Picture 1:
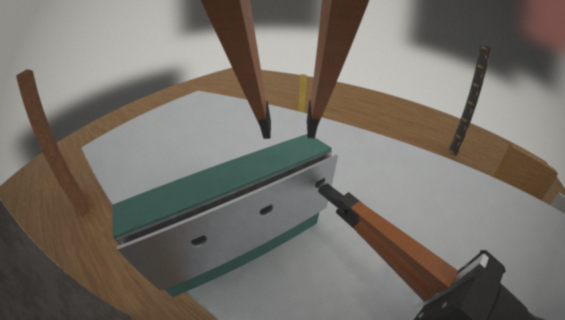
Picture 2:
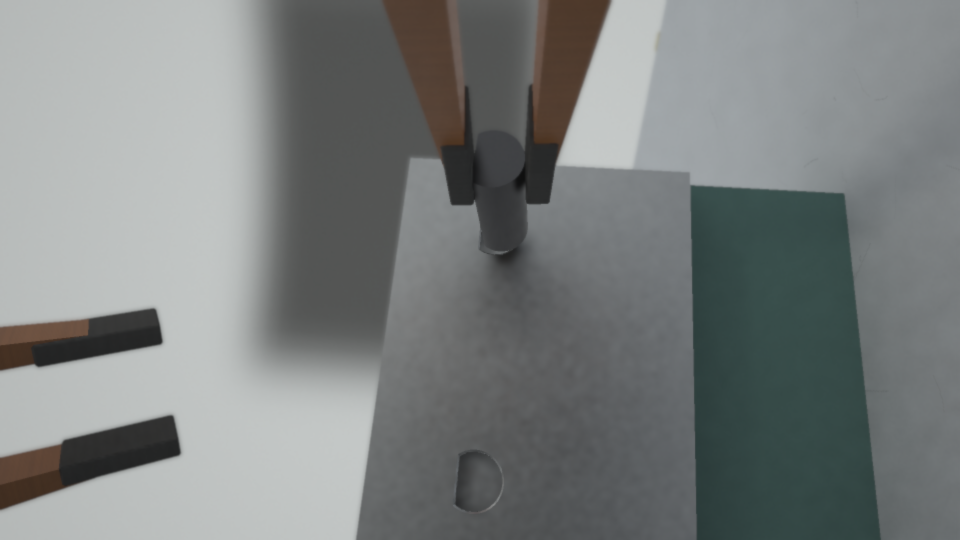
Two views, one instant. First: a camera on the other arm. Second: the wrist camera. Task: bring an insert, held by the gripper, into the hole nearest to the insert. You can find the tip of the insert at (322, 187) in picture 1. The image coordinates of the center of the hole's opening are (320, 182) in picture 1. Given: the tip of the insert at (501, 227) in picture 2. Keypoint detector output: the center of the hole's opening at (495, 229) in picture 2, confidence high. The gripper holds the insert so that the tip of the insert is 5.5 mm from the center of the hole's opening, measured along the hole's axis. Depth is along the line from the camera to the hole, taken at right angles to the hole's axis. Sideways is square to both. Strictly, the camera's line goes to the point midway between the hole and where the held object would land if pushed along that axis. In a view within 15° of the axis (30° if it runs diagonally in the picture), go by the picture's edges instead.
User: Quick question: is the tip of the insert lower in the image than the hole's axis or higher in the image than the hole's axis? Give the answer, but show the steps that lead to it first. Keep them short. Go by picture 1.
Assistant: Tip at (322, 187), hole at (320, 182)
Gap along the axis ≈ 5.5 mm
Pushed straight in, it lands at (319, 184)
Its miss has a component of 2.3 px toward the bottom of the picture
Scale that way ≈ 0.99 px/mm
Offset = 2.3 / 0.99 = 2.3 mm
Final answer: Lower
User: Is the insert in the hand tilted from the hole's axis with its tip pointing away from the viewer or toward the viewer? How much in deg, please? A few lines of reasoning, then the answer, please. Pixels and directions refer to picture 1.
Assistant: If it were straight, the insert would be seen about 62° from end-on
It's seen about 61° from end-on
Its back end leans 62 - 61 = 1° toward the viewer, so its tip points away from the viewer
Final answer: Away, 1 degree
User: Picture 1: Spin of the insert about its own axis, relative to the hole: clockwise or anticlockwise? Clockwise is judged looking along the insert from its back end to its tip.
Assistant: Clockwise
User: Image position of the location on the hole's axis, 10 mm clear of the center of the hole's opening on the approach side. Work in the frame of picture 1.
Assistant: (327, 188)
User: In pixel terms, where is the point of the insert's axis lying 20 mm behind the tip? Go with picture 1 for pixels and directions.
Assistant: (337, 198)
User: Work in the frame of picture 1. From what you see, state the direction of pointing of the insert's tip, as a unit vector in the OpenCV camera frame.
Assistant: [-0.58, -0.46, 0.68]
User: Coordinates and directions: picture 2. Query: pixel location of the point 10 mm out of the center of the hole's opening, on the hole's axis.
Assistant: (494, 214)
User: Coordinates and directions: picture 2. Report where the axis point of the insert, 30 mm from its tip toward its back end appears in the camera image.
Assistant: (494, 171)
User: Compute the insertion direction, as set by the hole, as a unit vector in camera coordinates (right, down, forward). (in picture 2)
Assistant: [0.06, 0.33, 0.94]
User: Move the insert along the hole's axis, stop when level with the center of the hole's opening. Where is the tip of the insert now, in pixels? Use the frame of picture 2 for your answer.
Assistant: (502, 235)
